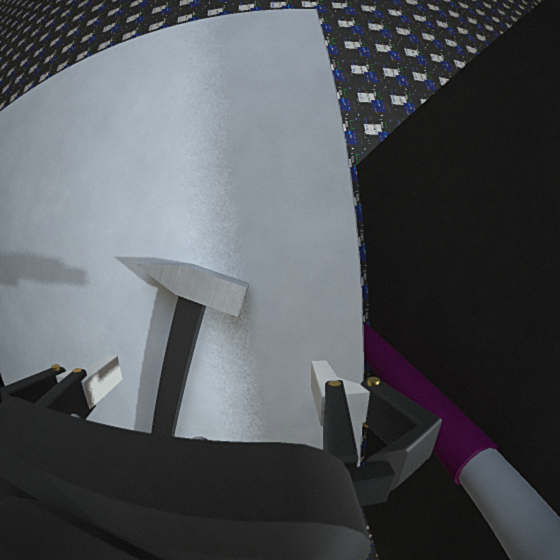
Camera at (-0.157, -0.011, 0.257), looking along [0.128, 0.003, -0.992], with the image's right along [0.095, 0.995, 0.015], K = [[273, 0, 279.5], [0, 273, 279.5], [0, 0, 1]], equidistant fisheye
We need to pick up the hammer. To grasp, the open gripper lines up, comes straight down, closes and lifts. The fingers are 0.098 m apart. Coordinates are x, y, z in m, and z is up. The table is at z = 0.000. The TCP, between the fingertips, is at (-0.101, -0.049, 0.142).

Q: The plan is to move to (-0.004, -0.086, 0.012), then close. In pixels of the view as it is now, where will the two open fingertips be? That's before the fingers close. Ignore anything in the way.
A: (175, 398) and (265, 401)

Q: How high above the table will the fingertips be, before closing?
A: 0.012 m

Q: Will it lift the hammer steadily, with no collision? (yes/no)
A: no
